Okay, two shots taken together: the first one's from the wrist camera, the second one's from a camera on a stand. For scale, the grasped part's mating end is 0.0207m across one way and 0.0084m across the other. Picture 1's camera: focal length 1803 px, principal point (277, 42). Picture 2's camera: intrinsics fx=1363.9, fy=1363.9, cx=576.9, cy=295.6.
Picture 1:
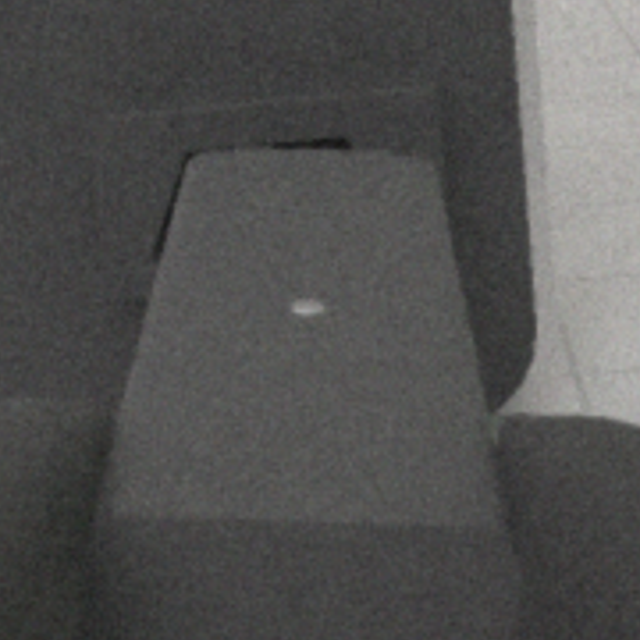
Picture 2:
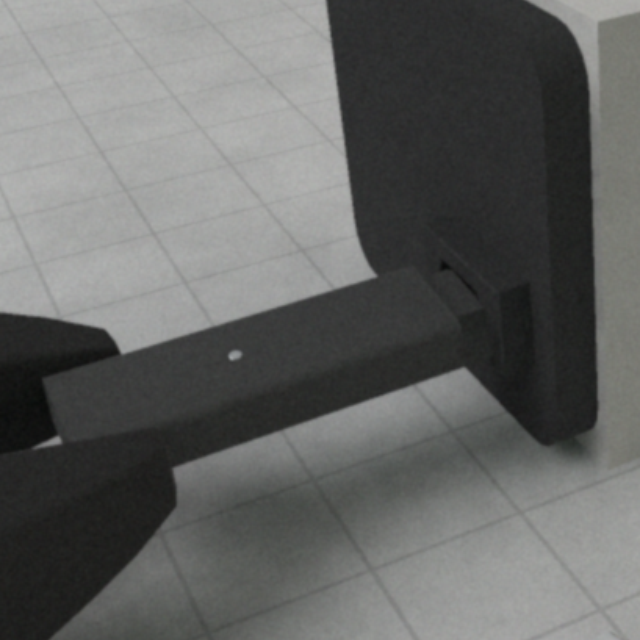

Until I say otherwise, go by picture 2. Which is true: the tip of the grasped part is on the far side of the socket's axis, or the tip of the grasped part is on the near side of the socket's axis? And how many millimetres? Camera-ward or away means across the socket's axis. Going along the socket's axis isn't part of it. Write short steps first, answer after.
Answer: Picture 2: tip at (468, 306), socket at (460, 297)
Picture 1: tip at (310, 193), socket at (272, 197)
Let g be the gap along the axis, d the offset away from picture 2's camera, and s the offset downward in picture 2
s ≈ 1.8 mm
In picture 2 it looks -0.8 mm out along the axis: 0.94 g + 0.35 d = -0.8
In picture 1 it looks 3.3 mm across the axis (right is positive): -0.72 d + 0.7 s = 3.3
Solving: g = 0.2 mm, d = -2.8 mm
So: 2.8 mm to the near side
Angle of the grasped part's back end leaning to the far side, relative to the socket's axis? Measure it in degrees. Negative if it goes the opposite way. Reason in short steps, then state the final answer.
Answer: If it were straight, the grasped part would be seen about 69° from end-on
It's seen about 70° from end-on
Its back end leans 70 - 69 = 1° to the far side, so its tip points to the near side
So: 1
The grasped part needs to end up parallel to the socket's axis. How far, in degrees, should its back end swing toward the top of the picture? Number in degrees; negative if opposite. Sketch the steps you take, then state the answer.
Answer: Tip at (468, 306)
50 mm back along its center line: (196, 394)
If it were straight, that would be at (196, 394)
The difference has a component of 0.0 px toward the bottom of the picture
At about 6.1 px/mm, that's 0.0 / 6.1 = 0.0 mm
Its back end leans asin(0.0 / 50) = 0° that way
So: 0
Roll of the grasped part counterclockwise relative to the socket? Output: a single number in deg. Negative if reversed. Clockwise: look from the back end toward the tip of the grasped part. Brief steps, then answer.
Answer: Across its tip, its midline runs from (468, 288) to (468, 323)
Matched to the socket, that would run from (466, 287) to (470, 324)
So it's rolled about 7° clockwise
So: -7
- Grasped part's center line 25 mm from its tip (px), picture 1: (308, 292)
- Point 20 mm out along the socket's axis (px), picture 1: (265, 273)
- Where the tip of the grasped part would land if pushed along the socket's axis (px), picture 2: (469, 305)
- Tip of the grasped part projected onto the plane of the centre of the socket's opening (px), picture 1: (310, 192)
